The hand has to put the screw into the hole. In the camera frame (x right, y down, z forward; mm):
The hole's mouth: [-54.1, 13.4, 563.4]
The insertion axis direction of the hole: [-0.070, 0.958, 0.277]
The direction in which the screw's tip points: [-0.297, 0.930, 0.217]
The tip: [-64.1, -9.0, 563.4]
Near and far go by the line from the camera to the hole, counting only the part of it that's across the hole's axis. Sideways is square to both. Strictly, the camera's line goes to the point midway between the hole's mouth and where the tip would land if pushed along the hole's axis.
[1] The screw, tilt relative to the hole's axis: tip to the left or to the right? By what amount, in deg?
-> 13 deg left
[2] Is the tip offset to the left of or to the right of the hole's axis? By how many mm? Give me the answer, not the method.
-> 10.9 mm left
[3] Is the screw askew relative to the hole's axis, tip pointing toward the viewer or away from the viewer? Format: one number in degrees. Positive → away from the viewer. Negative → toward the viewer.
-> -2
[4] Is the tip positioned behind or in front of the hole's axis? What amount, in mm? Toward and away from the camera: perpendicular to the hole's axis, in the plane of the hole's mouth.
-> 7.2 mm behind
